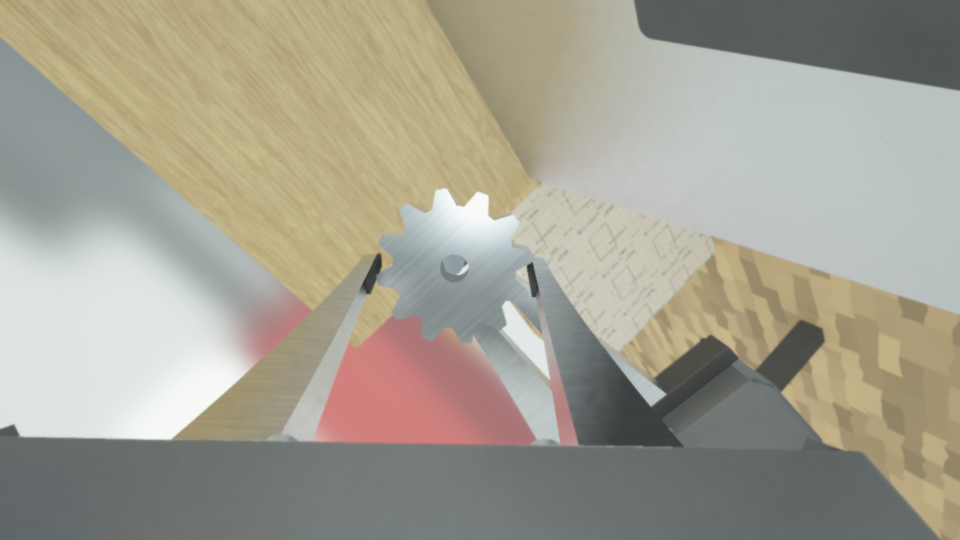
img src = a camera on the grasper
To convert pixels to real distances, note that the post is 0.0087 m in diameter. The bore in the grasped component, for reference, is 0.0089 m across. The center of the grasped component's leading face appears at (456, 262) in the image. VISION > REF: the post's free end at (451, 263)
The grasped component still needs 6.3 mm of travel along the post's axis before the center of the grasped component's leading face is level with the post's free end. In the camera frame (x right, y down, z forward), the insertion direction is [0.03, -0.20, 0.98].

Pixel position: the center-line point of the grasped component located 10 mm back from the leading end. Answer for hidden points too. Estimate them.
(454, 266)
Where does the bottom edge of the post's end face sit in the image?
(451, 275)
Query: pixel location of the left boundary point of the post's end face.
(438, 263)
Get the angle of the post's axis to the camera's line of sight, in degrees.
12 degrees
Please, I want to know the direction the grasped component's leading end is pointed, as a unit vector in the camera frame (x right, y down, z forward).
[0.00, -0.17, 0.99]
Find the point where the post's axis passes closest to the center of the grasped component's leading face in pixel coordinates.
(449, 267)
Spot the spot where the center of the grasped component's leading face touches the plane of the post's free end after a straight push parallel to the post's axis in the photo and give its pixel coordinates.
(457, 258)
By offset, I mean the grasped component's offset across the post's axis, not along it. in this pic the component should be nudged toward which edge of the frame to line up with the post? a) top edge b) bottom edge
b
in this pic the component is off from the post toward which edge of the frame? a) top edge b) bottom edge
a
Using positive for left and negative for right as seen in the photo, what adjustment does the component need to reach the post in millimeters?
+2 mm
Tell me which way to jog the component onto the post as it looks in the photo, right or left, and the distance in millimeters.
Left, 2 millimeters
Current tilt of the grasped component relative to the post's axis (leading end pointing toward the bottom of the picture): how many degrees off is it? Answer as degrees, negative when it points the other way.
2
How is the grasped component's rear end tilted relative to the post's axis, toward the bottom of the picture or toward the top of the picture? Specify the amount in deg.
up, 2 degrees
